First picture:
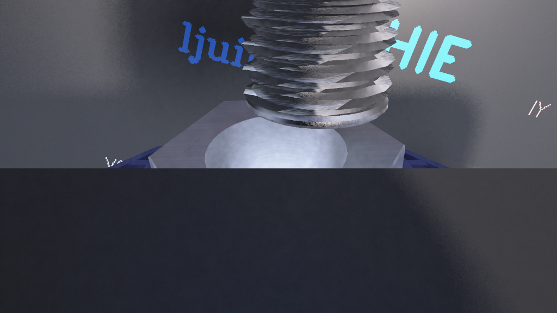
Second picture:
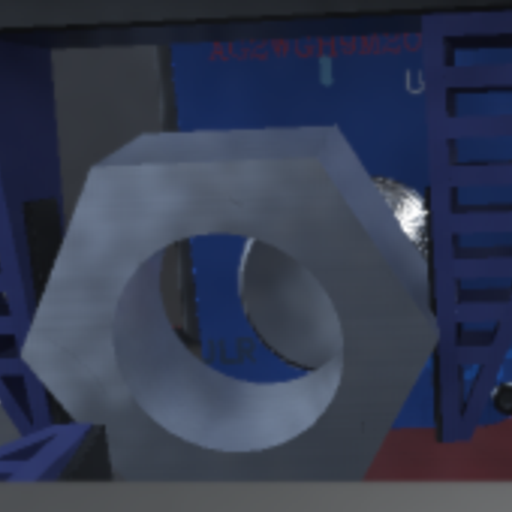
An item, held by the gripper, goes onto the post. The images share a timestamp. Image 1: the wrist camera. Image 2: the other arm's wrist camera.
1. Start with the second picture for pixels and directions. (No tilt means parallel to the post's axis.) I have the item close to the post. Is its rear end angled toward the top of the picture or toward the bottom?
Bottom

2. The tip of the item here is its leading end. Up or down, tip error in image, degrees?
Up 9°

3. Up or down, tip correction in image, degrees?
Down 9°

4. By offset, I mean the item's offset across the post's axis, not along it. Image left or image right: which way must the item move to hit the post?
Image right

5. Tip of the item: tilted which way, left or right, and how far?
3° to the left

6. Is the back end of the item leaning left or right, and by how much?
Right, 3°

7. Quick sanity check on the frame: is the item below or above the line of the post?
Above

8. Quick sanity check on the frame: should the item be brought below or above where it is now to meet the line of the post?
Below
